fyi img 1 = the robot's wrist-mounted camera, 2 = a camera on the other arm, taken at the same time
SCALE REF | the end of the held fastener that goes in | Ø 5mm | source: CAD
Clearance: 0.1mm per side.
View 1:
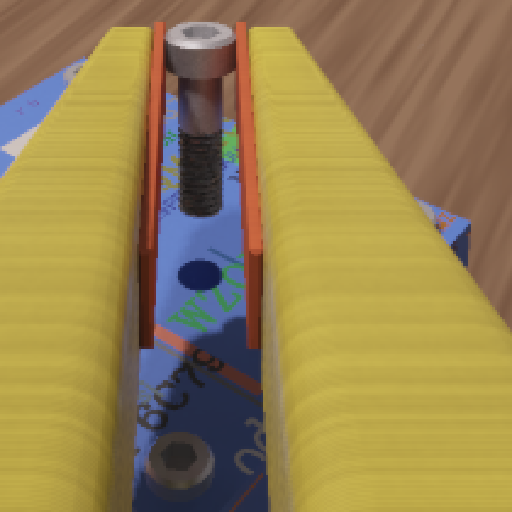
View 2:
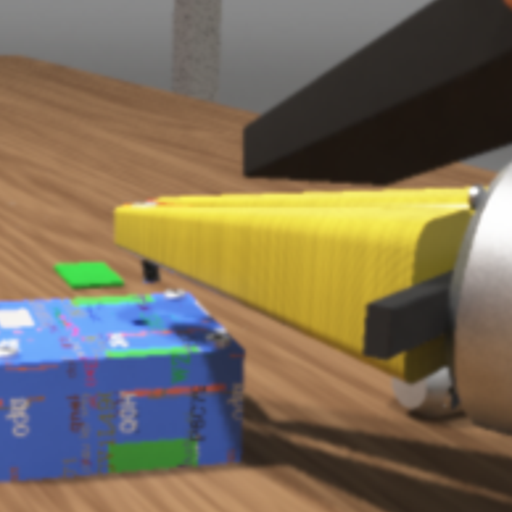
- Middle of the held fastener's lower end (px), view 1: (200, 208)
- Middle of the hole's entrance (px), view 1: (200, 275)
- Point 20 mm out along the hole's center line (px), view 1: (200, 123)
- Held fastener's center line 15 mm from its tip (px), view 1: (200, 76)
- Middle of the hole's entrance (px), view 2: (140, 322)
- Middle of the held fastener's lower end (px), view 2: (152, 281)
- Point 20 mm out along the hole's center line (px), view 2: (141, 248)
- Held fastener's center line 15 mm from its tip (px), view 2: (145, 224)
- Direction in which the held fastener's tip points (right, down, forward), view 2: [0.11, 0.94, 0.33]
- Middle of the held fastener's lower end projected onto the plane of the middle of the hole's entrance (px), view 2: (151, 325)
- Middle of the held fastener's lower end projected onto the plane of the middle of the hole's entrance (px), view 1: (200, 297)
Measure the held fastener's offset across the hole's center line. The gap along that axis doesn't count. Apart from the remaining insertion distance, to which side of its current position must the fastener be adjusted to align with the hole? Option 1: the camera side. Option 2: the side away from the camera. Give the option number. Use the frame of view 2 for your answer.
2
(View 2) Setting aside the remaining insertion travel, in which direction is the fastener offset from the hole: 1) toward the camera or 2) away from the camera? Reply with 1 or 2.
1
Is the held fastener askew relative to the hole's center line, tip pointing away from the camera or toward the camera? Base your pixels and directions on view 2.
Toward
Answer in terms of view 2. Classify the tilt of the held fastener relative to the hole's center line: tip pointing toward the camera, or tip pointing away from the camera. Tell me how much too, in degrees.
5.8 degrees toward
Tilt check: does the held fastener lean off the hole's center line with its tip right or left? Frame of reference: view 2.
Right
